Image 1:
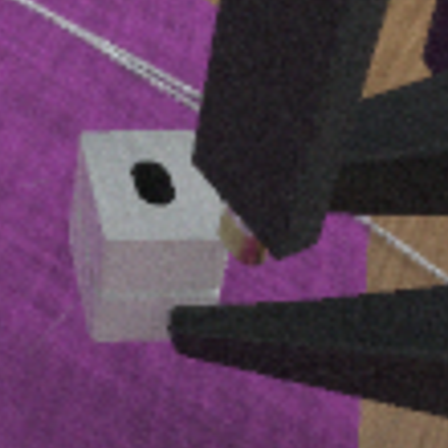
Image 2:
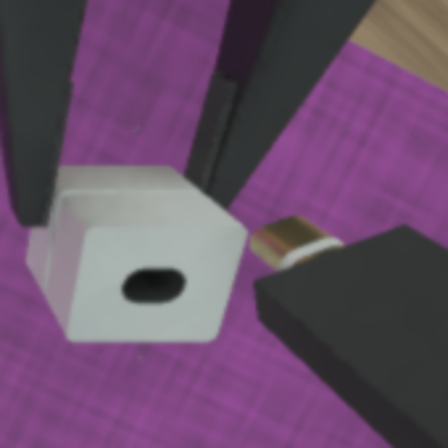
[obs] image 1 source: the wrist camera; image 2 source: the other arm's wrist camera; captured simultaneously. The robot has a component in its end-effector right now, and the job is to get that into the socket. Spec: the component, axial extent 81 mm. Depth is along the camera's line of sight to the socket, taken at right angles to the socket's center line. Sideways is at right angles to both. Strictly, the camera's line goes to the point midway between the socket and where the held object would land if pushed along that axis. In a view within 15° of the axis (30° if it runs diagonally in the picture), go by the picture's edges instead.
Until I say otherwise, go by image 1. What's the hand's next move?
Swing the component's rear end 6° further from the camera, pivoting on its tip. Twist it 23° clockwise, as seen from its rear end. Shift the component 13.7 mm to the left and 9.0 mm further from the camera. Then slide it straight in.
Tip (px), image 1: [241, 244]
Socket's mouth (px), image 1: [152, 182]
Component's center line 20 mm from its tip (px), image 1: [263, 150]
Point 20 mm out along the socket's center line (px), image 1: [170, 81]
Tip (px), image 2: [277, 233]
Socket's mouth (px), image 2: [153, 286]
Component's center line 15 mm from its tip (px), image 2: [362, 297]
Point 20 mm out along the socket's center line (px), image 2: [226, 374]
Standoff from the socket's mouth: 1.9 mm
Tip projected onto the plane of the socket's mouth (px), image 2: [269, 227]
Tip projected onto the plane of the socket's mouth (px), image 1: [239, 254]
